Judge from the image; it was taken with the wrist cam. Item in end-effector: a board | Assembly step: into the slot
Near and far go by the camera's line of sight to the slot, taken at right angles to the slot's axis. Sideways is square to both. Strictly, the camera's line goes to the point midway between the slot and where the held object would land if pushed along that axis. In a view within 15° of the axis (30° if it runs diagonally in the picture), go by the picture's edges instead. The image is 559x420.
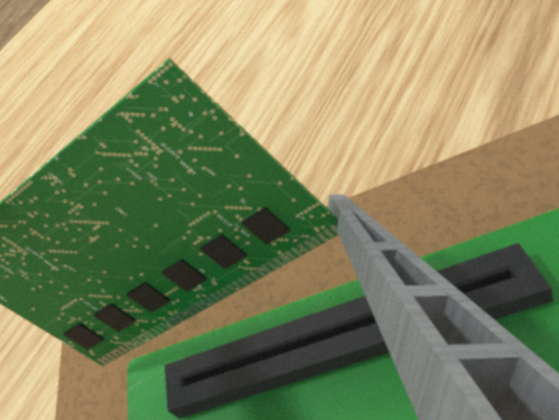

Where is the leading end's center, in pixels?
(210, 304)
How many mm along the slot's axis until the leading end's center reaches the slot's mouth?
12.4 mm
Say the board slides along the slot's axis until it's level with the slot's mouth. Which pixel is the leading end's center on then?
(228, 323)
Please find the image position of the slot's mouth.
(333, 331)
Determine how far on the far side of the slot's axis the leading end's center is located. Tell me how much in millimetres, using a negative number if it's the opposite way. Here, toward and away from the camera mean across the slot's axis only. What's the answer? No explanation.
23.7
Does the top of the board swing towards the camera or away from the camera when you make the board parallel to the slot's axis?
Towards
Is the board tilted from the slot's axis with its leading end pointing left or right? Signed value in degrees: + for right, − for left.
9
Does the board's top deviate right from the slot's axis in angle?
No
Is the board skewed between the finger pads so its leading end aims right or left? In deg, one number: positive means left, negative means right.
-44
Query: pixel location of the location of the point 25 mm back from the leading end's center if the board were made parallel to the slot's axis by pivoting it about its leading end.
(167, 261)
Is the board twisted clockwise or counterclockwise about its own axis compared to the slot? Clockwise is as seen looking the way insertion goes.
Clockwise
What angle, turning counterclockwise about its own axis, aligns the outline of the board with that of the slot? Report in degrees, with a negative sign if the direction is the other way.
2
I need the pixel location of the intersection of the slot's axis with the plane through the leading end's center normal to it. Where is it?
(319, 311)
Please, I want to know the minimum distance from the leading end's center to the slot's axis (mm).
31.7 mm
